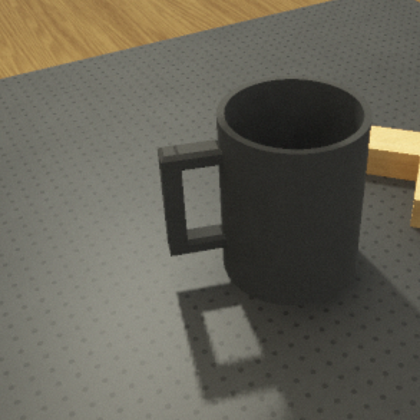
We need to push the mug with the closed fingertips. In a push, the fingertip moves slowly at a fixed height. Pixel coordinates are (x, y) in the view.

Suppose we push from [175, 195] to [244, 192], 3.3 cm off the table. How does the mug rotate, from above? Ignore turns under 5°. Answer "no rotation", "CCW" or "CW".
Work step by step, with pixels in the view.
In the view, it goes mostly right.
The center of mass is at [279, 200]. Projected to the push's height, it's at [279, 209].
The push's line passes above the center of mass.
Pushing right, above the center of mass, turns it clockwise.
Answer: CW
